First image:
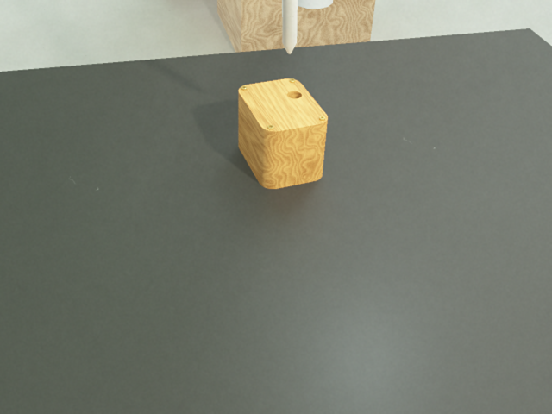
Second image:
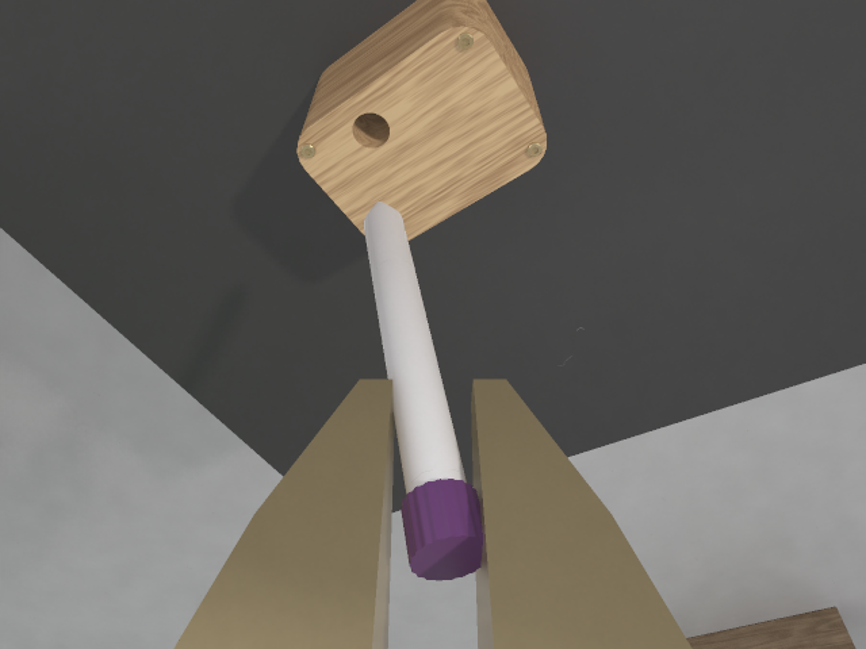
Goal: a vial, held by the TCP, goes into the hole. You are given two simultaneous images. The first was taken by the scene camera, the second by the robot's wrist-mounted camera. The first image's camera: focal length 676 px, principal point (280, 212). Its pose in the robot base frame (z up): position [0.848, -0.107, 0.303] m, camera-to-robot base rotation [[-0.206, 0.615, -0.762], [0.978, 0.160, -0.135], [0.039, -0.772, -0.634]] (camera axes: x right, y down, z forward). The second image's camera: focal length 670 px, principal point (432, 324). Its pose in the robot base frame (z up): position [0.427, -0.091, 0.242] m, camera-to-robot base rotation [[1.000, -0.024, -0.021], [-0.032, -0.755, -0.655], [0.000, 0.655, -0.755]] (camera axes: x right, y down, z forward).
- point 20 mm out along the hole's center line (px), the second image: (366, 162)
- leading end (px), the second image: (379, 205)
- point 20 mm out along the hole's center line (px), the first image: (295, 70)
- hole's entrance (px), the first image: (294, 94)
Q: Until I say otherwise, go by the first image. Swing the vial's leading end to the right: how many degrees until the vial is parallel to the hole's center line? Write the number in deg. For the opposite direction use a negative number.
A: -2
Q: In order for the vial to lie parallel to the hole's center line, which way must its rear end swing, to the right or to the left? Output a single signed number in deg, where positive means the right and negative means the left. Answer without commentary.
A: 2
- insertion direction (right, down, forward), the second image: [0.00, -0.66, 0.76]
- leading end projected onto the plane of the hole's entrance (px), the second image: (386, 144)
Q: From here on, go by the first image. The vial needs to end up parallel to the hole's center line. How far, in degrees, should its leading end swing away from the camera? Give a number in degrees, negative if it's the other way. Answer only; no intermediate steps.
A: -9
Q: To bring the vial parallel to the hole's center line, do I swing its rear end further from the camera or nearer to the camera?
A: further
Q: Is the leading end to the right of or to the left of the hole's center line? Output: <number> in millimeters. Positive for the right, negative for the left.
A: -5
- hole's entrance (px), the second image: (371, 130)
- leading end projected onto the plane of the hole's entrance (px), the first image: (287, 96)
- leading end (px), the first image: (289, 52)
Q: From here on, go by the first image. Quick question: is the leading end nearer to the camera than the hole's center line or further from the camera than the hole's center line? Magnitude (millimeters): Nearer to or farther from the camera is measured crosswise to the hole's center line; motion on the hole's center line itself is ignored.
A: 4 mm nearer
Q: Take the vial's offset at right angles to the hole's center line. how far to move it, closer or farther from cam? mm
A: farther, 4 mm
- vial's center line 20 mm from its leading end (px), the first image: (289, 28)
